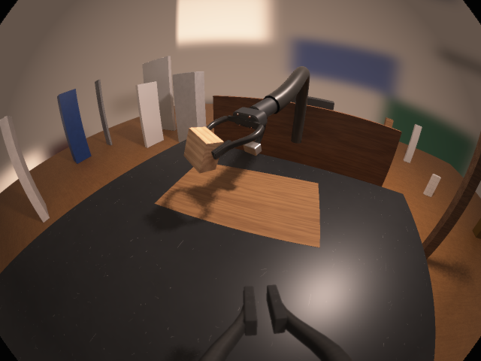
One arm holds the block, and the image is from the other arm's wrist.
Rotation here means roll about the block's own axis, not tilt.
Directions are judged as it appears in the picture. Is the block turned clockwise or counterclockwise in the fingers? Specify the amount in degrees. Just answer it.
15° clockwise
